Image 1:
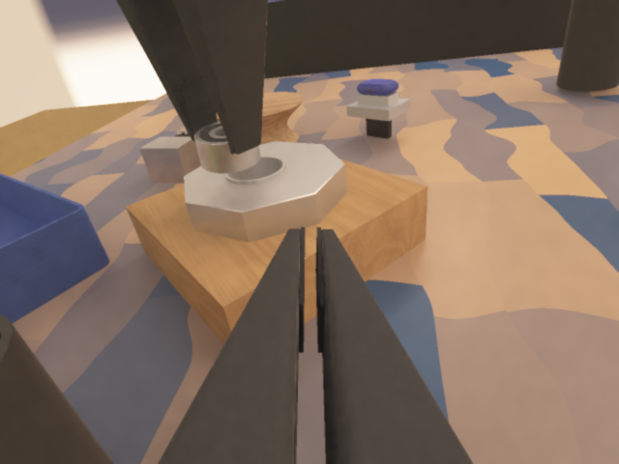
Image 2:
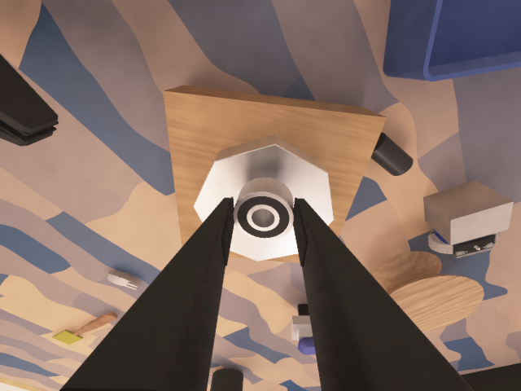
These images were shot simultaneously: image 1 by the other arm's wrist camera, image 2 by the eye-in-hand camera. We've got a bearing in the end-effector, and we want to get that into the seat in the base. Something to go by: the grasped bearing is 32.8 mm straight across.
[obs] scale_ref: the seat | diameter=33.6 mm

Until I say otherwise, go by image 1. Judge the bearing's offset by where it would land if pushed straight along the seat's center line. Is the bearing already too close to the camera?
Yes

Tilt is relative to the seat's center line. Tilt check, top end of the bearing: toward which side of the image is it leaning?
Right

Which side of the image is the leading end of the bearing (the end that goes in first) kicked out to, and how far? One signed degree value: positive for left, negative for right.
2.6°

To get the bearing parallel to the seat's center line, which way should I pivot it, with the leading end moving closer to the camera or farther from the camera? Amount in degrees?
closer, 4.8 degrees

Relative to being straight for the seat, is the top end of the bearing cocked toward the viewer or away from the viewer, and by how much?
Toward the viewer, 4.8°

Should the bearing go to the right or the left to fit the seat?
It should go to the right.

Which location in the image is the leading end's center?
x=231, y=159

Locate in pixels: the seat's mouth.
x=255, y=167

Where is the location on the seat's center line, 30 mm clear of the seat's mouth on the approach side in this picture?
x=244, y=118

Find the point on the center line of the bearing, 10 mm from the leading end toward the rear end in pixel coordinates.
x=227, y=142

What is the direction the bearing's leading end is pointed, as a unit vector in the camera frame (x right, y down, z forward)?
[0.07, 0.81, 0.58]

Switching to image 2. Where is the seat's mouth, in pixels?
x=268, y=211

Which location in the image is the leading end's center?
x=265, y=201

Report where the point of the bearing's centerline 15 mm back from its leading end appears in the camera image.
x=263, y=217

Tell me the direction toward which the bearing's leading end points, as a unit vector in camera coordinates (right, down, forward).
[0.10, -0.52, 0.85]

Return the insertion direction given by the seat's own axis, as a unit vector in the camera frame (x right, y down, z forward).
[0.01, -0.53, 0.85]

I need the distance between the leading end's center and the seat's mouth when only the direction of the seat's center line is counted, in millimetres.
12.0 mm

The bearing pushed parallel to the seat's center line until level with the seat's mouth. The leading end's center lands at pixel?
x=265, y=191

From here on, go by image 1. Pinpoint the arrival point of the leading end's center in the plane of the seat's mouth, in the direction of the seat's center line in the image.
x=235, y=179

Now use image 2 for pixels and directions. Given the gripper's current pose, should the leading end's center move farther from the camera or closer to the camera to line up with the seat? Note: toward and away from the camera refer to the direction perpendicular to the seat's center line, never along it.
farther

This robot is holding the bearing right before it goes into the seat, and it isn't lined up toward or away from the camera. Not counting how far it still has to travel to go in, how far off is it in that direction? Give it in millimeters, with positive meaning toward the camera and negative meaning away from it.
+16.2 mm

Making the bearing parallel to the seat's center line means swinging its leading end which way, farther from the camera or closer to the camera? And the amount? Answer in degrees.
closer, 0.6 degrees
